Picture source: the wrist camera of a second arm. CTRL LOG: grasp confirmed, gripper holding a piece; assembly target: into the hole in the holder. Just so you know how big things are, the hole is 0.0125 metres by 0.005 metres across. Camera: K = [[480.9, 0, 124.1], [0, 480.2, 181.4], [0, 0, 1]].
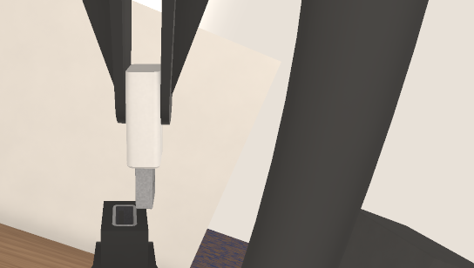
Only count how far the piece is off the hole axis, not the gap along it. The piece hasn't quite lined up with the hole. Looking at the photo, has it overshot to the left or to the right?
It has overshot to the right.
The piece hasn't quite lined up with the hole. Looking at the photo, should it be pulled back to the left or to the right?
It should be pulled back to the left.
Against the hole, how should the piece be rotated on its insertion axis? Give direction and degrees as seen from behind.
Anticlockwise 7°
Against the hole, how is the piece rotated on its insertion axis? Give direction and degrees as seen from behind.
Clockwise 7°
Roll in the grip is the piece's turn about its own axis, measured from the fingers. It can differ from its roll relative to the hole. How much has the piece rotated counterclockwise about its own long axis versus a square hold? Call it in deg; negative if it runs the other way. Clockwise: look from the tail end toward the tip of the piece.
2
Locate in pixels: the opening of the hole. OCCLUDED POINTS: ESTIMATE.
(124, 214)
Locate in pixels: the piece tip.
(145, 200)
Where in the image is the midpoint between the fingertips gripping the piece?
(144, 122)
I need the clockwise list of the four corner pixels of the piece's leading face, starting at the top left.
(139, 192), (155, 192), (152, 209), (135, 209)
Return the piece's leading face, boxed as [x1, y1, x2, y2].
[135, 192, 155, 209]
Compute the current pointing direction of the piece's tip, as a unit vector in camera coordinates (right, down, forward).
[0.02, 0.94, 0.35]
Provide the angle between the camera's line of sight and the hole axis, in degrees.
65
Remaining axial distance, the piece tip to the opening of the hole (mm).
4.3 mm
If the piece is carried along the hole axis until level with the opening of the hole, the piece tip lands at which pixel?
(145, 214)
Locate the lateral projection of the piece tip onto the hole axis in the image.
(124, 200)
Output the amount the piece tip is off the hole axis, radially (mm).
5.9
